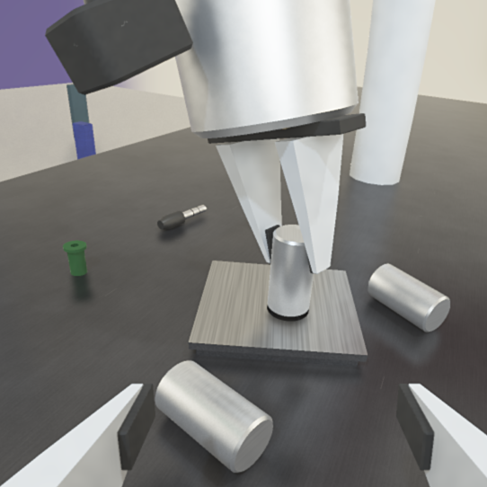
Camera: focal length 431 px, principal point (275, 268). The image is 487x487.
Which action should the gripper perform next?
It's lined up and straight, so guide it straight in.
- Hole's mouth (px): (287, 308)
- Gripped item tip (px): (288, 305)
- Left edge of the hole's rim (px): (266, 306)
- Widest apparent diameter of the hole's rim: 42 px
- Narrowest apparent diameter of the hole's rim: 24 px
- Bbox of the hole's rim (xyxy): [266, 297, 308, 321]
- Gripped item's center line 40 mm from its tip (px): (295, 244)
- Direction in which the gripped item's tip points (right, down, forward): [-0.08, 0.87, 0.49]
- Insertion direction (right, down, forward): [-0.08, 0.87, 0.49]
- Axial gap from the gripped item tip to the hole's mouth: 2.3 mm
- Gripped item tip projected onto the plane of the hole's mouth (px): (287, 308)
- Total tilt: 0°
